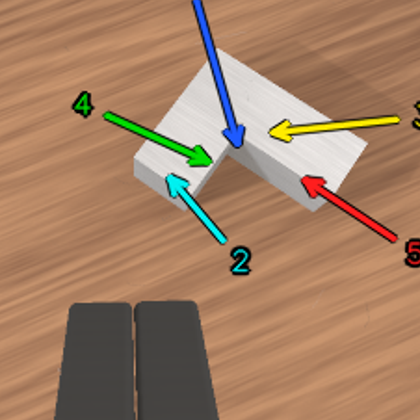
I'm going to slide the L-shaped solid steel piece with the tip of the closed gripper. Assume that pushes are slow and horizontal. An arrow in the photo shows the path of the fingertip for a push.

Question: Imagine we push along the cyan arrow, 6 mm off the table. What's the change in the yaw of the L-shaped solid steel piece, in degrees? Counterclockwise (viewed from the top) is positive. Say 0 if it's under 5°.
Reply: -24
